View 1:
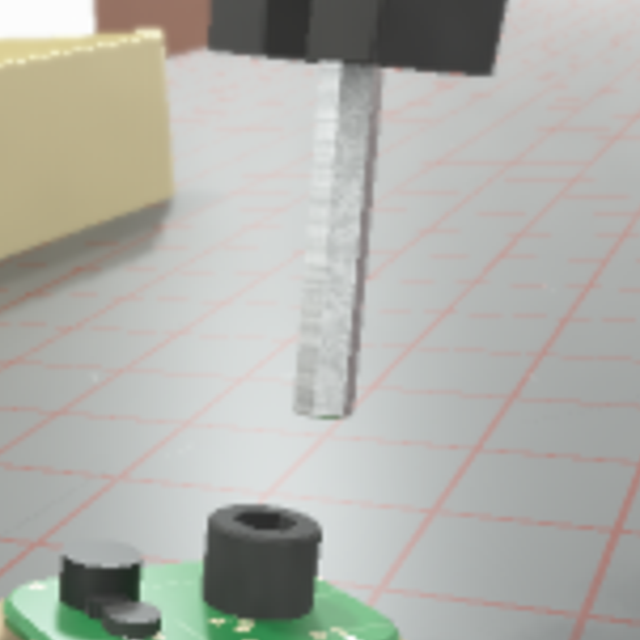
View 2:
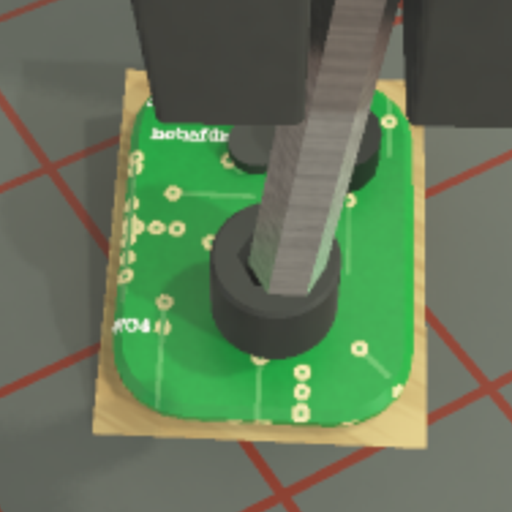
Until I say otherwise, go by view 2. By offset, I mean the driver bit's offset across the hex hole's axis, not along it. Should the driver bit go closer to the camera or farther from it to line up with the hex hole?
Farther
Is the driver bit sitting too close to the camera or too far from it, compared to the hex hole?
Too close
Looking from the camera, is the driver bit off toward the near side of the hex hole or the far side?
Near side
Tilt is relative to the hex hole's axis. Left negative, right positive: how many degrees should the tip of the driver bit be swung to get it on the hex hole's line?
5.1°
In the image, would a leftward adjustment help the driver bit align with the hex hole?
Yes
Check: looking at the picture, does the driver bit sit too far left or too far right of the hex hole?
Too far right
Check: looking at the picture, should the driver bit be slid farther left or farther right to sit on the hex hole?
Farther left
